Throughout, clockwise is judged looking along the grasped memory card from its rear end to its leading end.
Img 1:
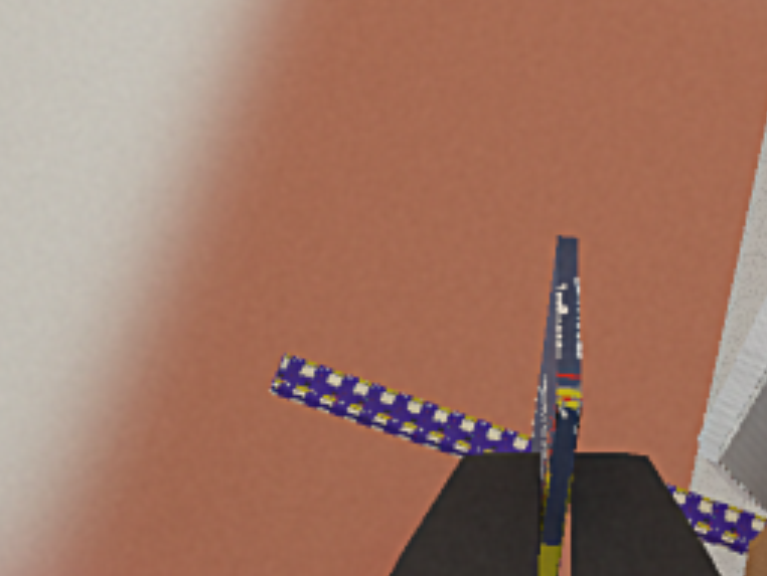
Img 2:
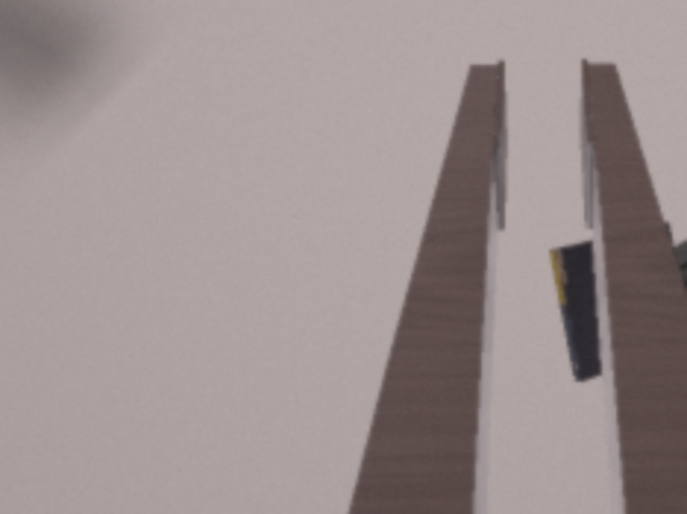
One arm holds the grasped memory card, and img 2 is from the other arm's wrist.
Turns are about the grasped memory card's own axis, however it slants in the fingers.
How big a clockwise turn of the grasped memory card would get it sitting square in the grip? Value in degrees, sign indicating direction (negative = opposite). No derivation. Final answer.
-7

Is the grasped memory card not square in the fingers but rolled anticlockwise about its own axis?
no
